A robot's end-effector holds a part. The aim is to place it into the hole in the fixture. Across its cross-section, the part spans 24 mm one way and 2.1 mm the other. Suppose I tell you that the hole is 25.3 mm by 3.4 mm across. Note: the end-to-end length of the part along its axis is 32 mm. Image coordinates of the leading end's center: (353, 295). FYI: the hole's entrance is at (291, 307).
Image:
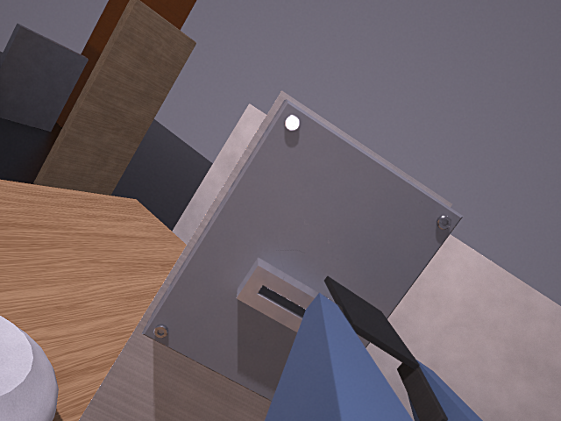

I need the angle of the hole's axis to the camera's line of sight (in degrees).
26

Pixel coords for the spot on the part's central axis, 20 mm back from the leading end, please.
(371, 325)

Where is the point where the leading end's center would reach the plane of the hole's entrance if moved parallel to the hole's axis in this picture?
(351, 293)

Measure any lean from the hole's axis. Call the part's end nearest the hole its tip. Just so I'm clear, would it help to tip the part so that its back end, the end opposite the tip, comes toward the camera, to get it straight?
Yes

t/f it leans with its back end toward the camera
false

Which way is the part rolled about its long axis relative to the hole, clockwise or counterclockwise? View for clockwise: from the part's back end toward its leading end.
Clockwise

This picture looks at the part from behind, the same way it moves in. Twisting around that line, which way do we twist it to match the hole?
Counterclockwise.

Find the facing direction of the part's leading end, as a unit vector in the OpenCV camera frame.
[-0.11, -0.24, 0.96]

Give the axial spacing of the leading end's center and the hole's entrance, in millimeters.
1.7

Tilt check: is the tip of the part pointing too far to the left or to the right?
left

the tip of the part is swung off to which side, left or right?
left

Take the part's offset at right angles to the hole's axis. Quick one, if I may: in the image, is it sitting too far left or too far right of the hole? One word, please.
right

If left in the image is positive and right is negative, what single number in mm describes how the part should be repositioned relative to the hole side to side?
+21.3 mm

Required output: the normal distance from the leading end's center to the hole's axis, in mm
21.4
